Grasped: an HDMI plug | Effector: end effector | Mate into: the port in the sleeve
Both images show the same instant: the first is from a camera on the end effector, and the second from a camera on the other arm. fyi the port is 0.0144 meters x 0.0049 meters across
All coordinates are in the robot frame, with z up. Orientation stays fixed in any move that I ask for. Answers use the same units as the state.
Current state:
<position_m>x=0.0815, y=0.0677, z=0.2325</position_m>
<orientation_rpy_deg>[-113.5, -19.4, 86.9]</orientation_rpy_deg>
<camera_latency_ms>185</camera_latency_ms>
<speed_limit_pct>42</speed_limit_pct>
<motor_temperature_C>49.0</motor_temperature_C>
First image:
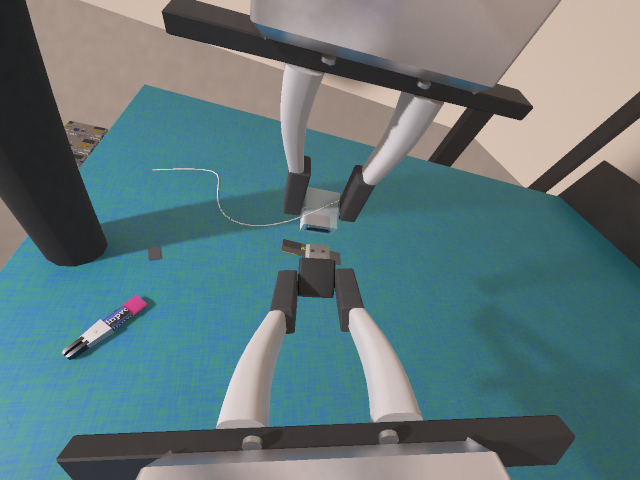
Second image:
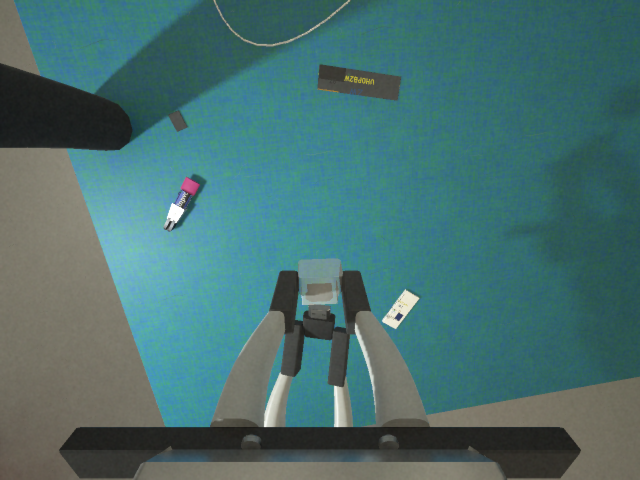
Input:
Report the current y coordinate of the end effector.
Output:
0.0677
